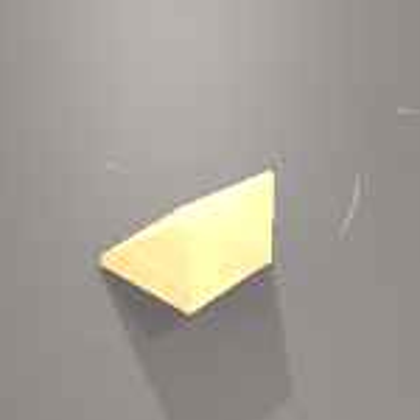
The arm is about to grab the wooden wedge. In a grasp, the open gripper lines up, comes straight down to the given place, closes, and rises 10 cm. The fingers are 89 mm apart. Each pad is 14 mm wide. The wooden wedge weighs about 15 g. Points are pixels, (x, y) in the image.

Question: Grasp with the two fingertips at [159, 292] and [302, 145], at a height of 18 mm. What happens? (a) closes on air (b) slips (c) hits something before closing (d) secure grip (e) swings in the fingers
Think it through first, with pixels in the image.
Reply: Way in: clear.
The fingers overlap it by 14 mm from their tips.
Width at the pads: 37 mm
Once gripped, the pads press on it head-on.
Weight: about 15 g
Center of mass: [198, 239], 9 mm horizontally from the middle of where it's gripped
The pads can hold that.
Answer: d
